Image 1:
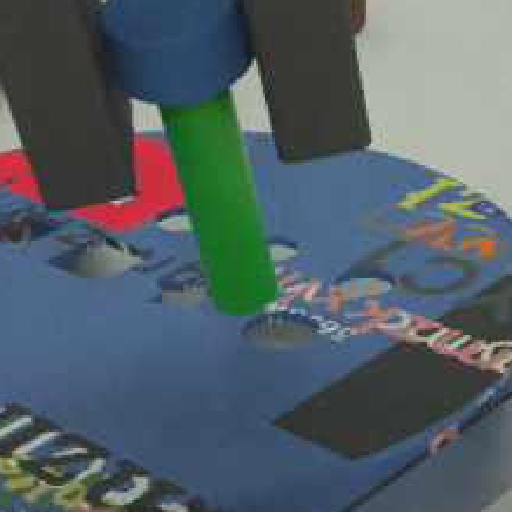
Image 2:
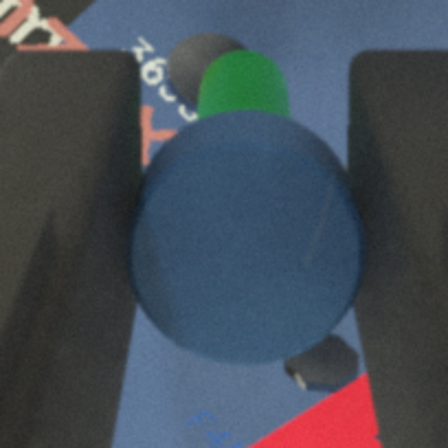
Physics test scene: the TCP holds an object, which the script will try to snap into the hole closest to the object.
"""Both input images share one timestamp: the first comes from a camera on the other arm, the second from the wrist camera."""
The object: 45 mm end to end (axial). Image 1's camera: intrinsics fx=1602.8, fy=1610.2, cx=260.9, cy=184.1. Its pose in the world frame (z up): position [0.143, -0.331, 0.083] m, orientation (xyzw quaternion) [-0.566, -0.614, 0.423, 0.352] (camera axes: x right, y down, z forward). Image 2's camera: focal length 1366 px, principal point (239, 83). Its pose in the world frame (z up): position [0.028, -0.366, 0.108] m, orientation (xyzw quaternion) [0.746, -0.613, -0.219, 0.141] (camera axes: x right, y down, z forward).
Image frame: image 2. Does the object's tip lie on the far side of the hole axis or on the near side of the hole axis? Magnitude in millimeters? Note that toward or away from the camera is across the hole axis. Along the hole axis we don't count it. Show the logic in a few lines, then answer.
Image 2: tip at (243, 93), hole at (212, 76)
Image 1: tip at (244, 291), hole at (280, 330)
Let g be the gap along the axis, d the offset away from image 2's camera, and s the offset to the right in image 2
s ≈ 3.7 mm
In image 2 it looks 0.5 mm out along the axis: 0.5 g + 0.86 d - 0.02 s = 0.5
In image 1 it looks 5.2 mm out along the axis: 0.88 g + 0.46 d + 0.12 s = 5.2
Solving: g = 7.3 mm, d = -3.6 mm
Final answer: 3.6 mm to the near side

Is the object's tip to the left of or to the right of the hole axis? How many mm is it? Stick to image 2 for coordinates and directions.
3.7 mm right

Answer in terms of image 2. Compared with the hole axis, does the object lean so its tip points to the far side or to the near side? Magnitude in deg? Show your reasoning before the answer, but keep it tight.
If it were straight, the object would be seen about 31° from end-on
It's seen about 15° from end-on
Its tail end leans 31 - 15 = 16° to the near side, so its tip points to the far side
Final answer: 16° to the far side

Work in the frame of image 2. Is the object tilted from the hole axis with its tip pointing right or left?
Left

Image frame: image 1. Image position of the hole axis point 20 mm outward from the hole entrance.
(273, 193)

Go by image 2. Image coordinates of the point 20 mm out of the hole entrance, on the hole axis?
(176, 175)

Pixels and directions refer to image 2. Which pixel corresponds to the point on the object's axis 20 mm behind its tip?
(244, 150)

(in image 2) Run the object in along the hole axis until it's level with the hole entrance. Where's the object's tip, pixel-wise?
(254, 60)

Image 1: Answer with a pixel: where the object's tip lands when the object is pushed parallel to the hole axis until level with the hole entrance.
(247, 340)
